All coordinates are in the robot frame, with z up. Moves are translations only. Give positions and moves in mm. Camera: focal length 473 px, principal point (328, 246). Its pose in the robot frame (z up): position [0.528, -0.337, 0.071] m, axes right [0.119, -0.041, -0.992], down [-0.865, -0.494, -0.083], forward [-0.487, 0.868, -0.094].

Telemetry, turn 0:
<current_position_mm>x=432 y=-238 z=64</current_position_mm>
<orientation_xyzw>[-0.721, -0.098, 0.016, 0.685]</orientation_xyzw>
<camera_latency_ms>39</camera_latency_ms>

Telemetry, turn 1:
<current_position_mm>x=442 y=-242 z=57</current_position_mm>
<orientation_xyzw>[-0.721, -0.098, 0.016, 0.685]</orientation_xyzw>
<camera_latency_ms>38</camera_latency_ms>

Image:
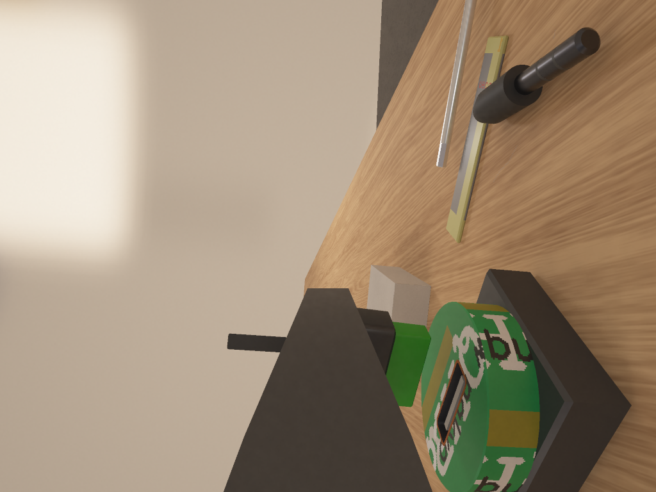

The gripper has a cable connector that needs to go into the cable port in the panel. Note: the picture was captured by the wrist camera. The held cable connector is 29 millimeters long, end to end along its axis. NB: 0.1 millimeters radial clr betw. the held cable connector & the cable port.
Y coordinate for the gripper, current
-242 mm
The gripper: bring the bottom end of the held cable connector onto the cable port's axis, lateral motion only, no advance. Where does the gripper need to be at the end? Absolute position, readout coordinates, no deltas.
x=439 y=-251 z=57
